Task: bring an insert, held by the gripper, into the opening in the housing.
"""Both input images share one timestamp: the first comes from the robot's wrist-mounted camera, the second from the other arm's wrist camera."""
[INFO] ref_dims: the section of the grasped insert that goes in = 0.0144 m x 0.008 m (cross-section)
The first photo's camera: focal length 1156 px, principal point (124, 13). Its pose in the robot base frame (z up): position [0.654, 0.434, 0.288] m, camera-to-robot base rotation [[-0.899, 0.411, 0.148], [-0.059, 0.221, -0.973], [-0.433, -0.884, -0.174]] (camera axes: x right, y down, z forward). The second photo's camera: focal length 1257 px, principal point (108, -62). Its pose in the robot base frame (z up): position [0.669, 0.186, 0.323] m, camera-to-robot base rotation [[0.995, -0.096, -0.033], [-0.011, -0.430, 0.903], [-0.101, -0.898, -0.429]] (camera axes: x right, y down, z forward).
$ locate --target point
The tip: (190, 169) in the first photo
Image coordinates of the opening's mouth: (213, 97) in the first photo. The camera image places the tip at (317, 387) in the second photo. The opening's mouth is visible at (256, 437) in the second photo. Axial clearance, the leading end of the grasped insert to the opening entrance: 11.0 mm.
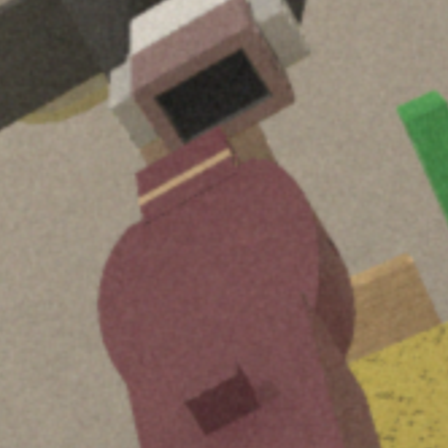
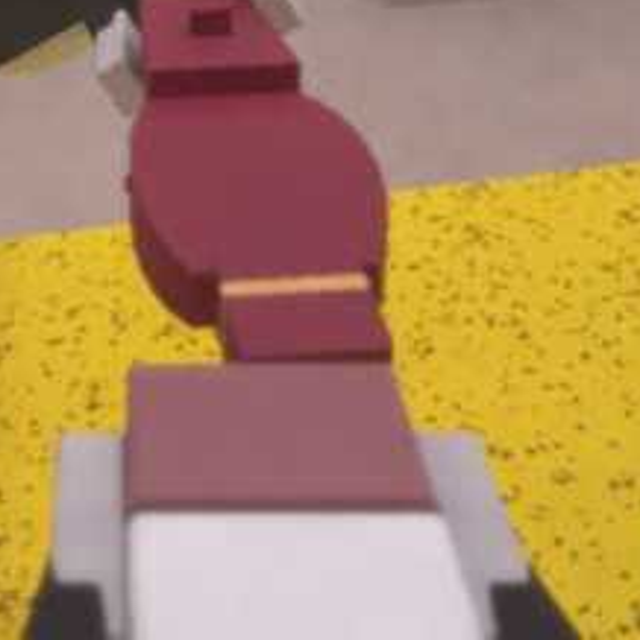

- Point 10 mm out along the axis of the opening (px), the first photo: (217, 123)
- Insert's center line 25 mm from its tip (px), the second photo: (265, 238)
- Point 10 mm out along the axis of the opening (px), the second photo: (244, 359)
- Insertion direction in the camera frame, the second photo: [0.00, 0.33, -0.94]
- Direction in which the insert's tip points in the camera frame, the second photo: [0.07, 0.32, -0.94]
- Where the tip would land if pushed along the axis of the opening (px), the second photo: (337, 474)
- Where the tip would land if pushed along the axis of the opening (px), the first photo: (187, 137)

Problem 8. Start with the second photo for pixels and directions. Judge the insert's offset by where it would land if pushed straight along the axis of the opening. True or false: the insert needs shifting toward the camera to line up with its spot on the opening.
True

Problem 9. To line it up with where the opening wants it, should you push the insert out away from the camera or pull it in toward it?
Pull in

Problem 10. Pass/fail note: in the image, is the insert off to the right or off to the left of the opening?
Off to the right

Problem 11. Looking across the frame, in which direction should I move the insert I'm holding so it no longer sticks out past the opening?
To the left.

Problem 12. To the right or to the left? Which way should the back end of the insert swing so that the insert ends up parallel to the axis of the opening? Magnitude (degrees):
4.0° right

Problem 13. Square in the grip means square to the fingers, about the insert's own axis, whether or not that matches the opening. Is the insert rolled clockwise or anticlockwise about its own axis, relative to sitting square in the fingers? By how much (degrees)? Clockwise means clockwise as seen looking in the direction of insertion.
30.3° anticlockwise

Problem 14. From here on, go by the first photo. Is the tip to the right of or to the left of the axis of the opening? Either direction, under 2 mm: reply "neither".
Left

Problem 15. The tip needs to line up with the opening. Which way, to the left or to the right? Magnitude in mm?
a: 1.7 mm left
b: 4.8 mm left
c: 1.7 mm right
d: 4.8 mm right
d

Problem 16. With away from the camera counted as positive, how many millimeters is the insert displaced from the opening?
6.3 mm
